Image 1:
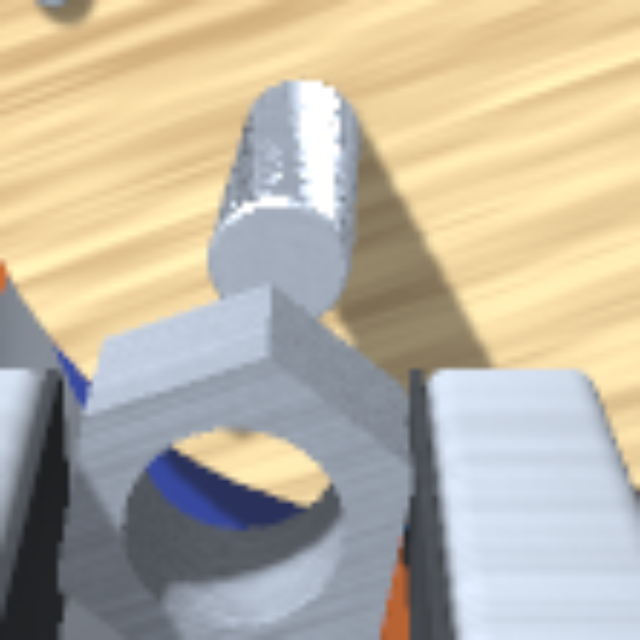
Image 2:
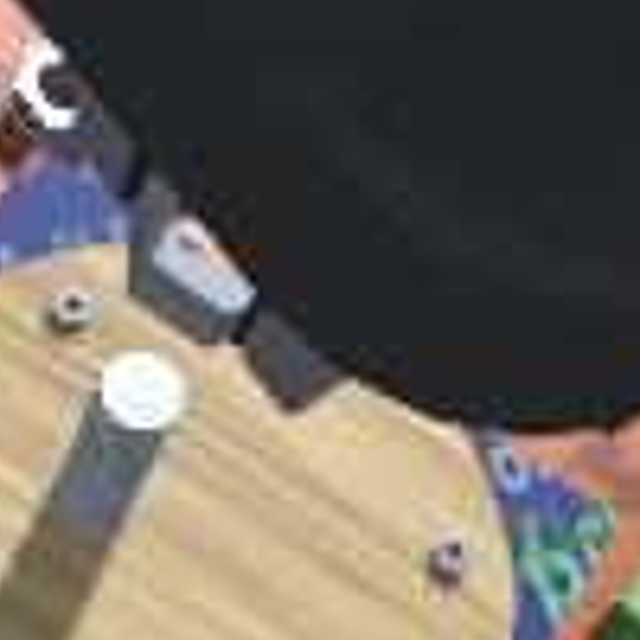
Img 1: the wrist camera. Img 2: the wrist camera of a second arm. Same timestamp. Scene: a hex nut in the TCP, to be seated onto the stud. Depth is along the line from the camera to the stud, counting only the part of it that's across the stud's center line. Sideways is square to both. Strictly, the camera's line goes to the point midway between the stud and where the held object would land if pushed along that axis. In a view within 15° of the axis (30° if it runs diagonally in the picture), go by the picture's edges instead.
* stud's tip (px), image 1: (278, 266)
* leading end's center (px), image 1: (241, 439)
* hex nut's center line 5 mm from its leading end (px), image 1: (236, 490)
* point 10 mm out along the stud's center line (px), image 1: (266, 331)
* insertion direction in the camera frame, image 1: [0.05, -0.25, 0.97]
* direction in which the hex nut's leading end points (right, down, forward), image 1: [0.00, -0.25, 0.97]
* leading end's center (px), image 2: (205, 267)
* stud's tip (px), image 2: (142, 391)
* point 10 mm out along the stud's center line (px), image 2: (163, 346)
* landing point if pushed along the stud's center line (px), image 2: (149, 384)
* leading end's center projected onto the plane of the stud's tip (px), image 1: (276, 250)
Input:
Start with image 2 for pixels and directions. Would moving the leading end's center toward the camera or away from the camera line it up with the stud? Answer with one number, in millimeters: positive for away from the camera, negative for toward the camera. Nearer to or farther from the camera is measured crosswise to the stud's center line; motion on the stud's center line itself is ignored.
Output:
-1.1
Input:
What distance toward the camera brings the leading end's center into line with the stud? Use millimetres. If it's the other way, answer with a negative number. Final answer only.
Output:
1.1
